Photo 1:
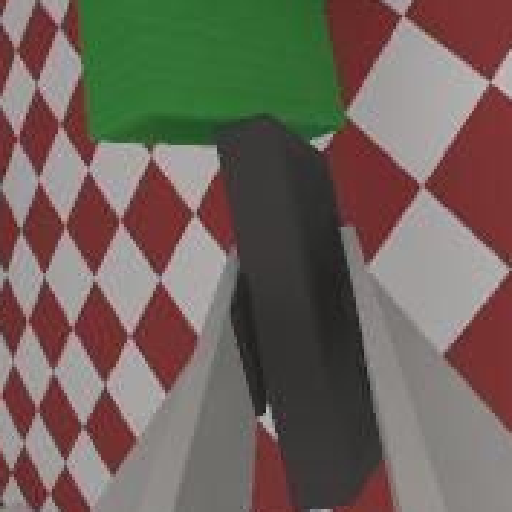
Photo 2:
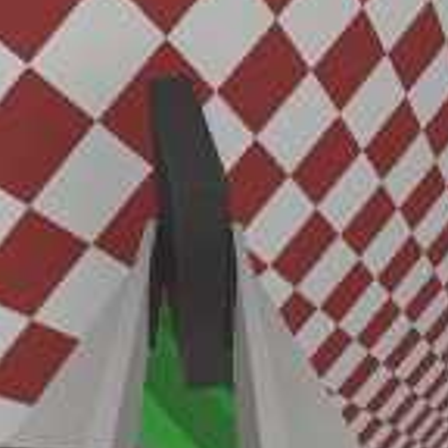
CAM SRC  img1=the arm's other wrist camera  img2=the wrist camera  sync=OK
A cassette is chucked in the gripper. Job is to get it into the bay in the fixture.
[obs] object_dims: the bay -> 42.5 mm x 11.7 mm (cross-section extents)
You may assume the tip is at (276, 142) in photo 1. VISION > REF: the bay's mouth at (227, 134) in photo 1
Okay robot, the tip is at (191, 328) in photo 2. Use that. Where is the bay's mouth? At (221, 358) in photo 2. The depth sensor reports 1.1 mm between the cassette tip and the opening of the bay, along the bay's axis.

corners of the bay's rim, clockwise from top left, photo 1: (112, 137), (153, 117), (325, 130), (283, 146)
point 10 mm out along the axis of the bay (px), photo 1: (236, 188)
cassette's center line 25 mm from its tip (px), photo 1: (304, 268)
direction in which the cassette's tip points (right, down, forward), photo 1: [-0.21, -0.93, 0.29]
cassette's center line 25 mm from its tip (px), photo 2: (189, 262)
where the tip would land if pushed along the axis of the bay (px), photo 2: (191, 330)
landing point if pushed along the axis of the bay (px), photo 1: (275, 136)
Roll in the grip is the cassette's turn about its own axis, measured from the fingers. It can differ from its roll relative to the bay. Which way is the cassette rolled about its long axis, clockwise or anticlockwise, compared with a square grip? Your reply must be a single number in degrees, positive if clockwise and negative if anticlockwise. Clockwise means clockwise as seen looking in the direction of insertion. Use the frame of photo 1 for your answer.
-12
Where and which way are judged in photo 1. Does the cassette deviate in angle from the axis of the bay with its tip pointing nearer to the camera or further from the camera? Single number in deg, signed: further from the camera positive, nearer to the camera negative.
3
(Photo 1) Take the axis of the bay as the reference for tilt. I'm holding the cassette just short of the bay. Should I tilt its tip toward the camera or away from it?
Toward the camera.
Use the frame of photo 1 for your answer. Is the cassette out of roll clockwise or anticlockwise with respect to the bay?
clockwise
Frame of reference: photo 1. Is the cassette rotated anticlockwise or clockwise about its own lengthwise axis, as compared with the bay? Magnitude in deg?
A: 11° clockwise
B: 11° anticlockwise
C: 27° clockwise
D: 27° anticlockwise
C
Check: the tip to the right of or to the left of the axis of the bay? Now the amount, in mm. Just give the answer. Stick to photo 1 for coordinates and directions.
8.8 mm right
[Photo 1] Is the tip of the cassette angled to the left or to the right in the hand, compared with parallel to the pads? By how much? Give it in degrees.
2° left
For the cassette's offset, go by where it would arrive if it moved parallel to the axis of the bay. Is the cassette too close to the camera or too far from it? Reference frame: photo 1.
Too far
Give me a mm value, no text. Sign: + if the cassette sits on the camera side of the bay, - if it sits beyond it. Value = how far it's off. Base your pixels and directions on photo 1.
-8.5
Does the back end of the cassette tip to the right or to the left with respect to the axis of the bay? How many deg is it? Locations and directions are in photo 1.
2° right
